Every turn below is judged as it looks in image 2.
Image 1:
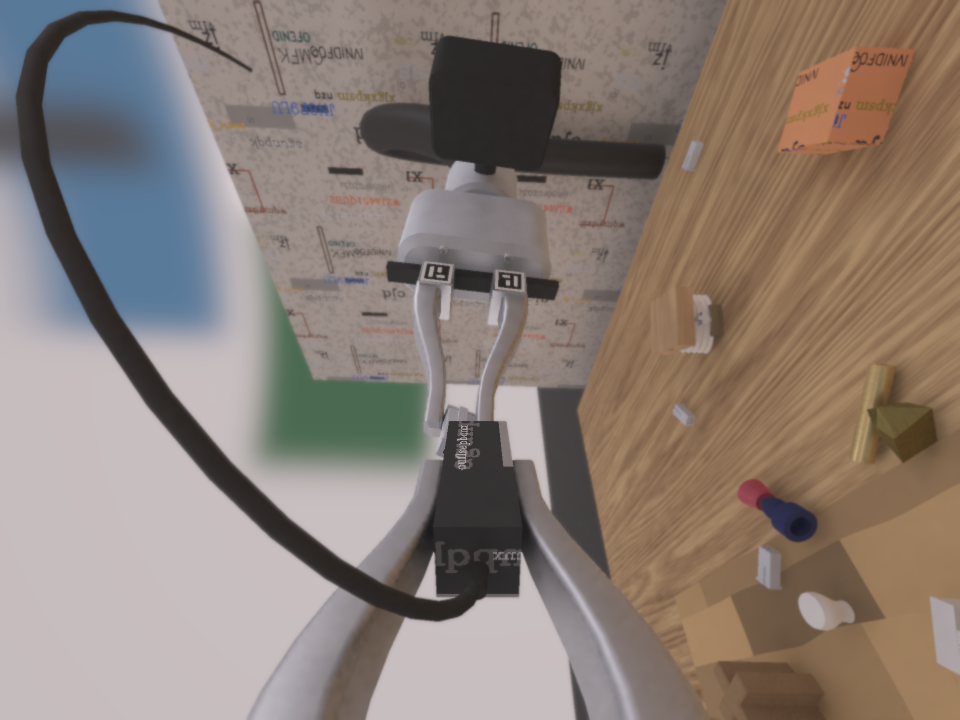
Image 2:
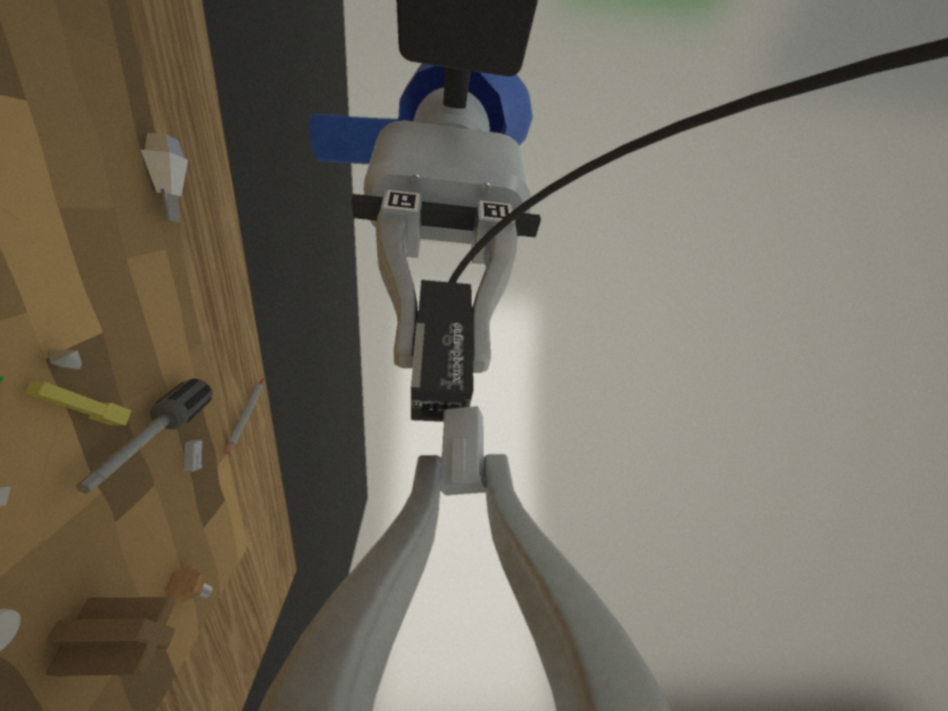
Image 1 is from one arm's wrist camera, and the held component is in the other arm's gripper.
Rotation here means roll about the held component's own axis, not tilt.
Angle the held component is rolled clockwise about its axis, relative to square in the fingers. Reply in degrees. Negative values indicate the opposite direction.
-15
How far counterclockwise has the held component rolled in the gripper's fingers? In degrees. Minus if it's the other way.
+15
